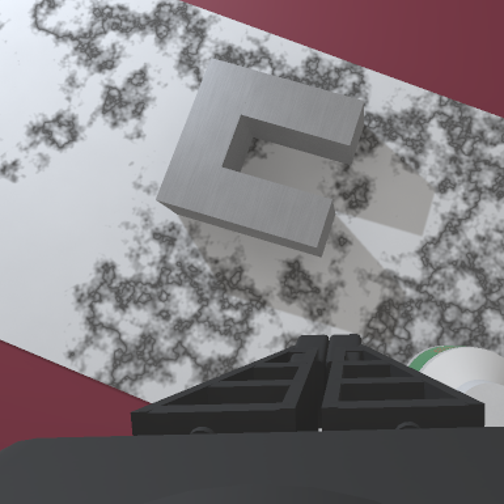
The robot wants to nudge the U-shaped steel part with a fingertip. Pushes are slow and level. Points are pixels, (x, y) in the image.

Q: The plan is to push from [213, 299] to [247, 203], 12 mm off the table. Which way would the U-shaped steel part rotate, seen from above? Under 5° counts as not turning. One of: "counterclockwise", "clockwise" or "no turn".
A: no turn
